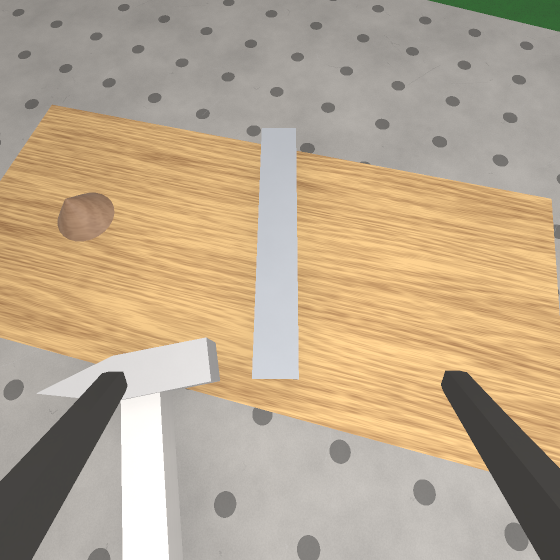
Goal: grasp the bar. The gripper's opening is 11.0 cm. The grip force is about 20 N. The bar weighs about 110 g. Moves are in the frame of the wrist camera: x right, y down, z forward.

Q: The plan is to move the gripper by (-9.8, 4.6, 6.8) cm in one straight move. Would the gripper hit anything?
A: No.

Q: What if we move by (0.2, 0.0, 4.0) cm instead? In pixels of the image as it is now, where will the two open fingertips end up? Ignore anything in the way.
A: (172, 350) and (399, 349)

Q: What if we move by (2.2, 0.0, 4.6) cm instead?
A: (218, 347) and (434, 346)

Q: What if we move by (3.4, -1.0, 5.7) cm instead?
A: (243, 323) and (445, 323)

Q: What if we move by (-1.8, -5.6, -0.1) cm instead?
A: (73, 216) and (392, 214)

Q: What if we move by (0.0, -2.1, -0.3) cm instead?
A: (120, 318) and (448, 316)

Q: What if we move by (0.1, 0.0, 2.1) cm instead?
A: (155, 361) and (417, 360)
